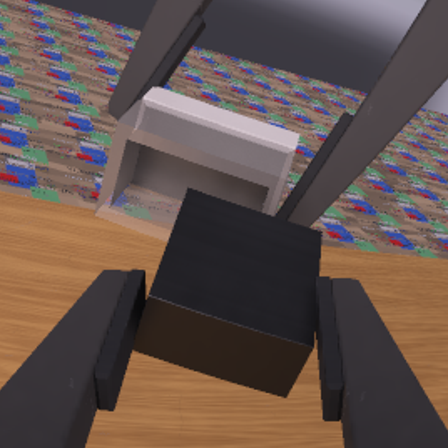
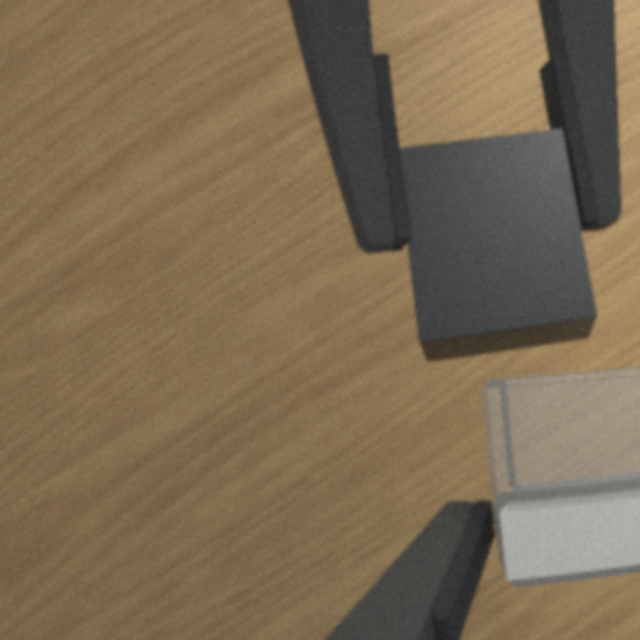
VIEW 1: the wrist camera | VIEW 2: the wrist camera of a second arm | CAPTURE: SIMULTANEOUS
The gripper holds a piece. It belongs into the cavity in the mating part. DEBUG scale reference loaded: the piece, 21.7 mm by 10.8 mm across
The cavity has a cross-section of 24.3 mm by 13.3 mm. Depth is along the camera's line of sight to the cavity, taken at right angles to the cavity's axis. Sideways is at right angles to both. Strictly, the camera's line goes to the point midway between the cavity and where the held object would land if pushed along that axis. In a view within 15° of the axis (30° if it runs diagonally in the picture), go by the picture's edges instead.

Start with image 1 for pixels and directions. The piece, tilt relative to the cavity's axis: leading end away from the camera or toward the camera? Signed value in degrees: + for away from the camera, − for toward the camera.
-8
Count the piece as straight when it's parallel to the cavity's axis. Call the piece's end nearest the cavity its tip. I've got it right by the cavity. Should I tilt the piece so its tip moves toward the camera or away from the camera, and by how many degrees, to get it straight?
Tip away from the camera, 8°
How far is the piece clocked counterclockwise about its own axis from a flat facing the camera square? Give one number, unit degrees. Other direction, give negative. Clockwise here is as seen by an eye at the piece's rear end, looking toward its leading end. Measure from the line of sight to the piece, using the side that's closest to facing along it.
-8
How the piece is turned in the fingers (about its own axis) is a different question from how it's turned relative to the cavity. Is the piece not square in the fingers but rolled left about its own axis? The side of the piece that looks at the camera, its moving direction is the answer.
No
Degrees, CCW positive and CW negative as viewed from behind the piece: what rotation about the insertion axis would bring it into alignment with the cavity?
2°
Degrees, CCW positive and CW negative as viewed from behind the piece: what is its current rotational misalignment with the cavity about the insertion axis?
-2°
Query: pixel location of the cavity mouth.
[186, 199]
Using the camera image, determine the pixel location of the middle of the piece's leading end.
[244, 236]
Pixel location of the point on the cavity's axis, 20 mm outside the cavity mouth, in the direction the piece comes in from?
[154, 254]
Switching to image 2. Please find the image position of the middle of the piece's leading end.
[508, 340]
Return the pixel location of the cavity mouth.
[598, 375]
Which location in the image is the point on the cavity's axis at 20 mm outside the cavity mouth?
[583, 222]
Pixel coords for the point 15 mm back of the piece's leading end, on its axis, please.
[491, 230]
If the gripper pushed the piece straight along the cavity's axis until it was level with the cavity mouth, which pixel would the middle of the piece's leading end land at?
[512, 382]
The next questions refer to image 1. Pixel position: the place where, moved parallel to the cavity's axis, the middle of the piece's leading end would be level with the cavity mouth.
[249, 222]
